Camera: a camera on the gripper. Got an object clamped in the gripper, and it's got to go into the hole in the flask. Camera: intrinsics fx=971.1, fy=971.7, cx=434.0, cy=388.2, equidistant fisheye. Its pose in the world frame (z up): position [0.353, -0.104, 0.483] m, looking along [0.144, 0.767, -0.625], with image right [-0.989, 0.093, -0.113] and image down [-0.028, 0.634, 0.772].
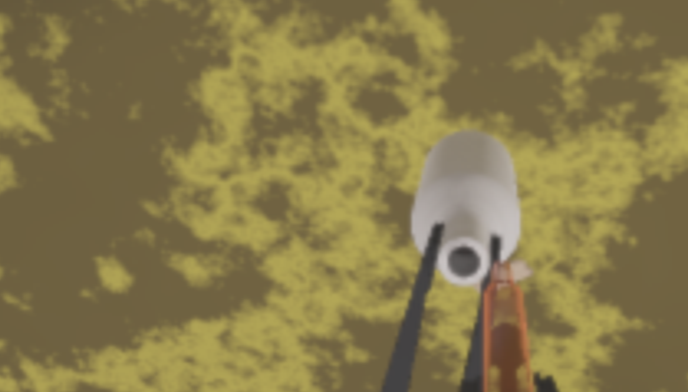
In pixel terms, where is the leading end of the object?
(501, 267)
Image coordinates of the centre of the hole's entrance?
(463, 262)
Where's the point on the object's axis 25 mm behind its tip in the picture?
(503, 302)
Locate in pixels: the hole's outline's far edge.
(463, 278)
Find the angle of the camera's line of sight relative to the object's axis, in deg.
19
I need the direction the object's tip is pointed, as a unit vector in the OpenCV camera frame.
[0.05, -0.44, 0.90]
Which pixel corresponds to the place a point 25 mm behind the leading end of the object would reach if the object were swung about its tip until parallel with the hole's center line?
(503, 302)
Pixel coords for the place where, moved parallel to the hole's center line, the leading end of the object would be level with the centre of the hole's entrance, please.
(501, 258)
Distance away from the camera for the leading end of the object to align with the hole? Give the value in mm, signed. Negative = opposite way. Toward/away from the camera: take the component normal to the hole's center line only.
1
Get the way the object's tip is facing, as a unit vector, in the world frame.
[0.10, 0.42, -0.90]
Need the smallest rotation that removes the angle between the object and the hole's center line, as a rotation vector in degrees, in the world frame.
[0, 0, 0]
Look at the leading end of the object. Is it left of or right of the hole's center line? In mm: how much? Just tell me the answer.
10 mm right
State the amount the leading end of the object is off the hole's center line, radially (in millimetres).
10
